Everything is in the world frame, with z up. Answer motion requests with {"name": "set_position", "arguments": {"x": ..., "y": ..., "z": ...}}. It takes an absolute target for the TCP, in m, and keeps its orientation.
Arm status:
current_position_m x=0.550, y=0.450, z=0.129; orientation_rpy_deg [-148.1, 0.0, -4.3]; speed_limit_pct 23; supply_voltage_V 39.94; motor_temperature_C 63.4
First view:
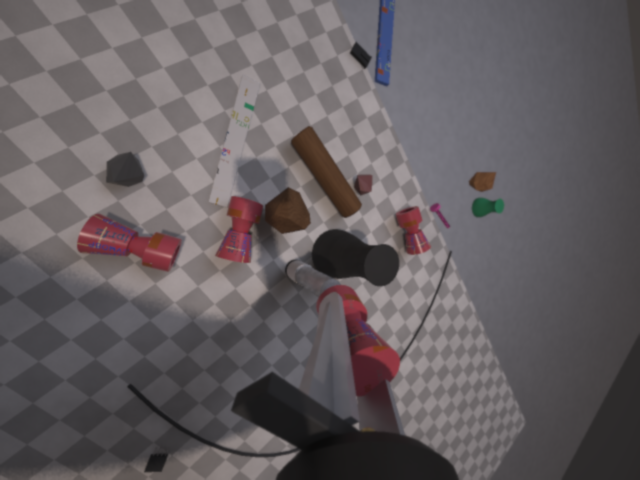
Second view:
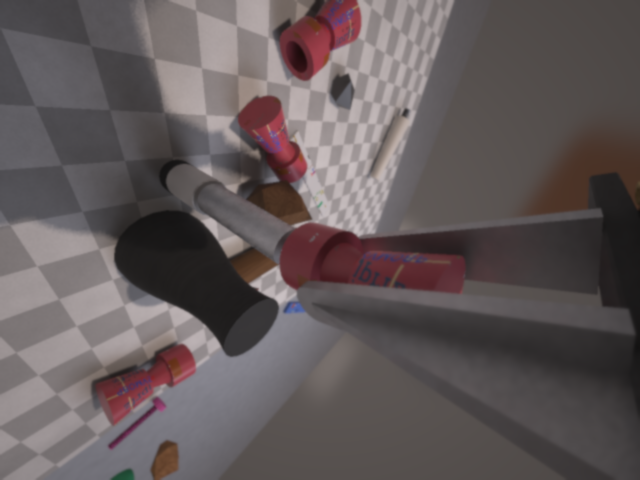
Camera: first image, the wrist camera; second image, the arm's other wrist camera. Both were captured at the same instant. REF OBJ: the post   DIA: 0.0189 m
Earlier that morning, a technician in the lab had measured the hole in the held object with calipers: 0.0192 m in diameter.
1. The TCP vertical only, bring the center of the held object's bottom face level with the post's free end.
{"name": "set_position", "arguments": {"x": 0.550, "y": 0.450, "z": 0.117}}

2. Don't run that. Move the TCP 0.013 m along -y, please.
{"name": "set_position", "arguments": {"x": 0.550, "y": 0.437, "z": 0.129}}

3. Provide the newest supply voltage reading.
39.94 V
